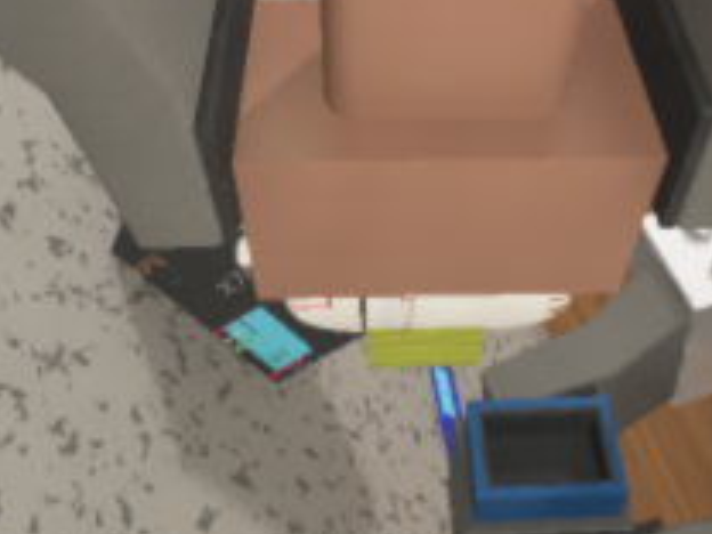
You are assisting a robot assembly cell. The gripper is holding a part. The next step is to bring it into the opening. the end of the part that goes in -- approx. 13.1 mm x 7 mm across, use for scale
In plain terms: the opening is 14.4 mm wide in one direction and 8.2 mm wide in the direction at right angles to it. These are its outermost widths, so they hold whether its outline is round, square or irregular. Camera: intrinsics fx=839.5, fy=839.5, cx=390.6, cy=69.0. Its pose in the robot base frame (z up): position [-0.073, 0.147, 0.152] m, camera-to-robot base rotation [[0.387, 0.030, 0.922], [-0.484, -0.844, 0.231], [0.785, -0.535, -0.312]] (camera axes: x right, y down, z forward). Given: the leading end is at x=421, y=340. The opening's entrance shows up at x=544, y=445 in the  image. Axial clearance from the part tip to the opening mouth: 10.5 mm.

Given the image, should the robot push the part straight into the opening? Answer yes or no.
No. Shift the part 16 mm to the right and 5 mm nearer to the camera. Then slide it straight in.

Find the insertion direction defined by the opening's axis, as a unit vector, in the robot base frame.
[0.66, -0.47, -0.59]
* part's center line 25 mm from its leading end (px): x=431, y=217
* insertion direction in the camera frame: [0.02, 0.73, 0.68]
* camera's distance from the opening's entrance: 11.4 cm
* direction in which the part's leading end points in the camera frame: [-0.01, 0.72, 0.69]
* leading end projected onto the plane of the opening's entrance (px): x=420, y=382
